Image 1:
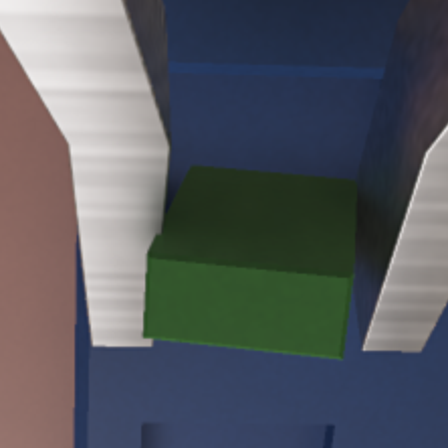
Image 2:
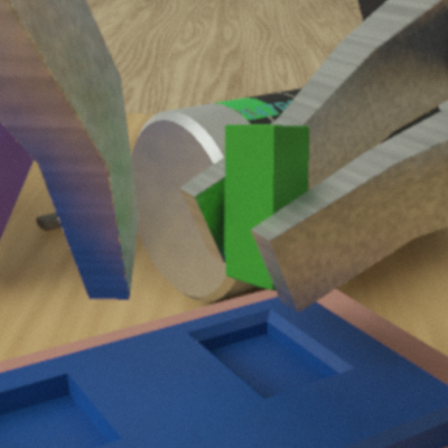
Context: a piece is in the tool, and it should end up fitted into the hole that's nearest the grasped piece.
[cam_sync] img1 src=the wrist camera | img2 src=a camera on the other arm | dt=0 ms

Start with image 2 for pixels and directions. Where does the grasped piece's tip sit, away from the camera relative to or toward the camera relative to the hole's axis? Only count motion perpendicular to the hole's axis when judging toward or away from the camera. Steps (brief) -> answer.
Image 2: tip at (264, 282), hole at (267, 349)
Image 1: tip at (270, 207), hole at (264, 154)
Let g be the gap along the axis, d the offset away from image 2's camera, and s the offset to the right in image 2
s ≈ -0.5 mm
In image 2 it looks 10.9 mm out along the axis: 0.87 g + 0.49 d = 10.9
In image 1 it looks 4.5 mm out along the axis: 0.39 g - 0.74 d - 0.54 s = 4.5
Solving: g = 12.1 mm, d = 0.7 mm
So: Away
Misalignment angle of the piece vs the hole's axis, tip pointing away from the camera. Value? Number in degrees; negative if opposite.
-14
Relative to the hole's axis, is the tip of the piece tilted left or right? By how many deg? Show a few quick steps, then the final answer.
Tip at (264, 282)
20 mm back along its center line: (265, 156)
If it were straight, that would be at (265, 161)
The difference has a component of 0.2 px left
At about 6.52 px/mm, that's 0.2 / 6.52 = 0.0 mm
Its rear end leans asin(0.0 / 20) = 0° that way
So: 0°
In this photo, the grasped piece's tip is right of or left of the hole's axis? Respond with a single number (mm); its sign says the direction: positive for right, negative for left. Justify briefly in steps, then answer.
Tip at (264, 282), hole at (267, 349)
Gap along the axis ≈ 12.1 mm
Pushed straight in, it lands at (264, 347)
Its miss has a component of 3.2 px left
Scale that way ≈ 5.94 px/mm
Offset = 3.2 / 5.94 = 0.5 mm
So: -0.5
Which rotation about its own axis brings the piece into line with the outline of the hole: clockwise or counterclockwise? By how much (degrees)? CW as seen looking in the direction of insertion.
0°
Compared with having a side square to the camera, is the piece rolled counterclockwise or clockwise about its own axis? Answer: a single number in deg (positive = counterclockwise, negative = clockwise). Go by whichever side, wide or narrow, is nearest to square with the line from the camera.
33
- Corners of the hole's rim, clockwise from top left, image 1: (152, 77), (390, 84), (369, 225), (145, 220)
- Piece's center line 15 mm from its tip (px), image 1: (256, 262)
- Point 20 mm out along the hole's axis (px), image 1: (293, 247)
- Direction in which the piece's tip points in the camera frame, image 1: [0.16, -0.41, 0.90]
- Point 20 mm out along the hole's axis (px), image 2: (268, 238)
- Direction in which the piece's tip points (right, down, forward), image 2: [-0.01, 0.97, 0.24]
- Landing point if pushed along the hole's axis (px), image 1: (255, 154)
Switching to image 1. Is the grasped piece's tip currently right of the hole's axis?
No
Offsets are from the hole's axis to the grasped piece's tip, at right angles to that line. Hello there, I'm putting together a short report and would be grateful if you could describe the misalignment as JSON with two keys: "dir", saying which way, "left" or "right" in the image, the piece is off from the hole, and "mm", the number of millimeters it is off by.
{"dir": "left", "mm": 0.9}
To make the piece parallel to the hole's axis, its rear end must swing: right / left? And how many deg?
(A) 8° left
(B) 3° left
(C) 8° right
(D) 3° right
C
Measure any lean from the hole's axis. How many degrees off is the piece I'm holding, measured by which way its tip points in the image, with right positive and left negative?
8°
